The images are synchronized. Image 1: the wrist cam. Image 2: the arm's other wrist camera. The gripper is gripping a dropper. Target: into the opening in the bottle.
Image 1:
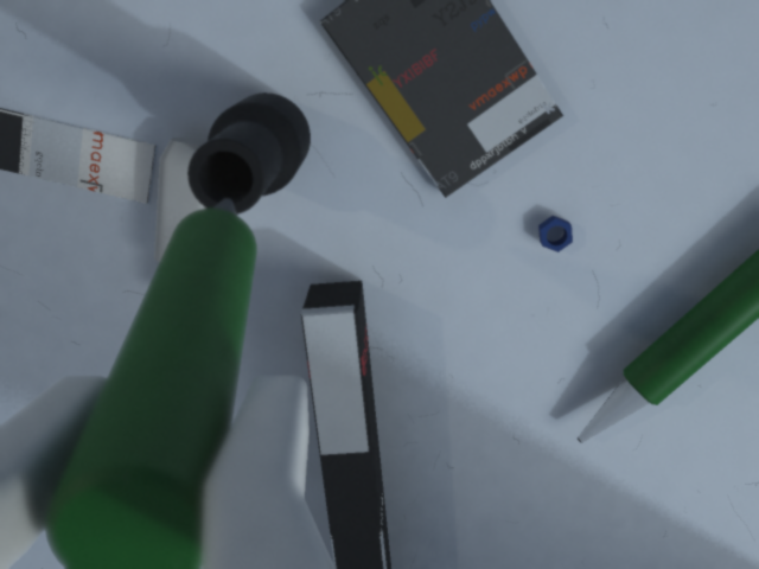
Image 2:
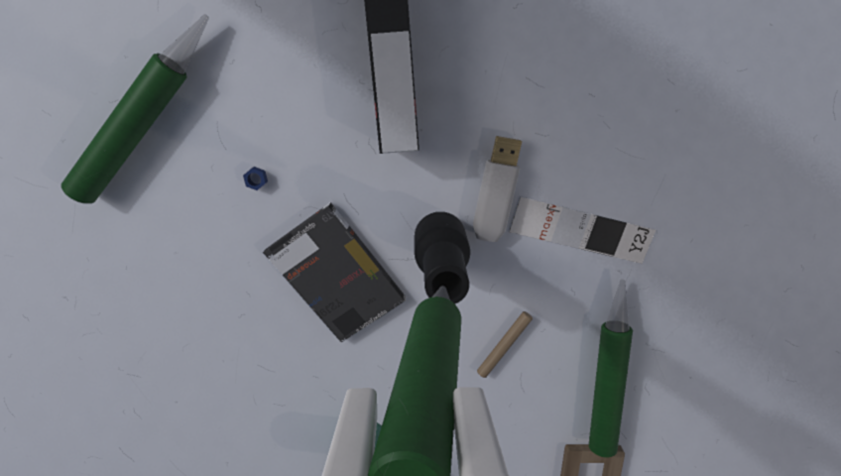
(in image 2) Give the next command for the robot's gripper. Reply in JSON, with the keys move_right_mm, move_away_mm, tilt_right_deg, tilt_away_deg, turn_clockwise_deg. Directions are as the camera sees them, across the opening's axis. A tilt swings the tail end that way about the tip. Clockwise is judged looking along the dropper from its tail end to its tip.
{"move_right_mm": 1.8, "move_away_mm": 3.7, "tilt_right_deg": 6, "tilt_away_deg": 5, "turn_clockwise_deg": 0}
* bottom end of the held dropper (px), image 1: (227, 203)
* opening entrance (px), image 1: (226, 178)
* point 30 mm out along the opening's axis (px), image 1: (193, 210)
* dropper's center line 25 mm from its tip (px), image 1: (215, 243)
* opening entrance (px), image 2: (447, 285)
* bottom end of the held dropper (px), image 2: (442, 289)
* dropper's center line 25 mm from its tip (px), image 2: (438, 315)
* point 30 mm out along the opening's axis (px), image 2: (452, 321)
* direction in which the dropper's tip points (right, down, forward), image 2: [0.10, -0.26, 0.96]
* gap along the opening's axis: 11 mm
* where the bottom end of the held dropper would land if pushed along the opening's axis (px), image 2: (441, 277)
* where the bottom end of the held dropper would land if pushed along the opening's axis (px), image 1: (237, 192)

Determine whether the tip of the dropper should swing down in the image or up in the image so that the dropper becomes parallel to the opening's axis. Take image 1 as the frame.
down

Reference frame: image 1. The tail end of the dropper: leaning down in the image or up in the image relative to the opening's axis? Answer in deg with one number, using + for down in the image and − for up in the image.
4
